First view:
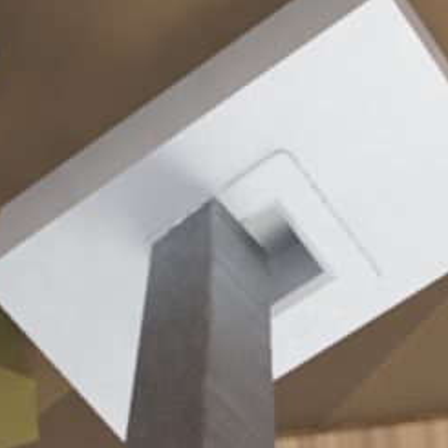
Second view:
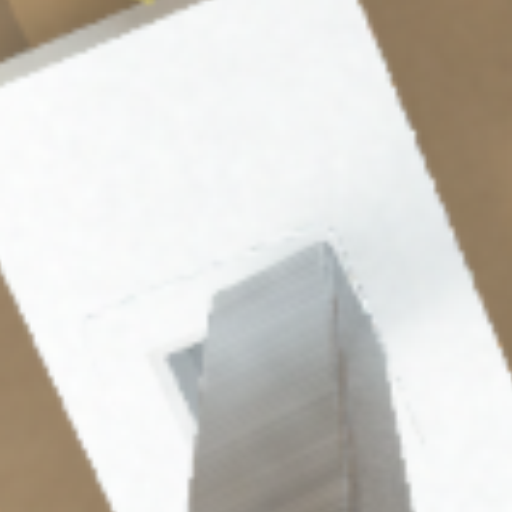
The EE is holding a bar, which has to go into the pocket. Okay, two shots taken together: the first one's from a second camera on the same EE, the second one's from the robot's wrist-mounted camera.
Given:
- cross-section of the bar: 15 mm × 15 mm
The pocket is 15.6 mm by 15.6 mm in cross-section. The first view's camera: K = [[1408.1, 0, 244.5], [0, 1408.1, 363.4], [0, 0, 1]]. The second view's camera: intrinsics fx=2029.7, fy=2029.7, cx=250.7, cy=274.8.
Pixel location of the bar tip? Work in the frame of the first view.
(210, 252)

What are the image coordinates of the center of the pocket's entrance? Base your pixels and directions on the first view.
(263, 266)

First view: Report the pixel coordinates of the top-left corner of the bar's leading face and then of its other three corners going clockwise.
(148, 247), (214, 195), (271, 257), (205, 307)

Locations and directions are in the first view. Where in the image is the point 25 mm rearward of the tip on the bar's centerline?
(206, 319)

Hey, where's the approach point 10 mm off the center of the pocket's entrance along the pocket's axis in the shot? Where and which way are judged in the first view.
(263, 291)

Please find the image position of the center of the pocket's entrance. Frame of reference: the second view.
(254, 395)

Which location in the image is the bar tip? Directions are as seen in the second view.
(297, 325)

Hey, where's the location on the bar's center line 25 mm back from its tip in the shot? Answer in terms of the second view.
(300, 392)

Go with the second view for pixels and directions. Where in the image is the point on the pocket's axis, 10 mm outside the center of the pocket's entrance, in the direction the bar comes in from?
(253, 423)

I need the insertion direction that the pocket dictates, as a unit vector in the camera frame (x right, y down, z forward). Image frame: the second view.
[0.01, -0.25, 0.97]

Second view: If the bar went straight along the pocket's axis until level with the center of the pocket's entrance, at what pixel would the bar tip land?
(297, 324)

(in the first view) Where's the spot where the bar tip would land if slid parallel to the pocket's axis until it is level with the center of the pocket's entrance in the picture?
(210, 251)

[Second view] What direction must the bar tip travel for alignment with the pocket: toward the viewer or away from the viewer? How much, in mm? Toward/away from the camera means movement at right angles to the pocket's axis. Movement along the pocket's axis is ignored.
Away, 8 mm

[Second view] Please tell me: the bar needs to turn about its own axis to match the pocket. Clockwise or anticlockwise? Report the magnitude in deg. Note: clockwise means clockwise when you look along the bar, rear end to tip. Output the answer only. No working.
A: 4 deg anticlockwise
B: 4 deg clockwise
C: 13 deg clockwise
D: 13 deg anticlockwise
B

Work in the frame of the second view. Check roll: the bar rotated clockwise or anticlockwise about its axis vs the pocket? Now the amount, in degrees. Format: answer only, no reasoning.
Anticlockwise, 4 deg
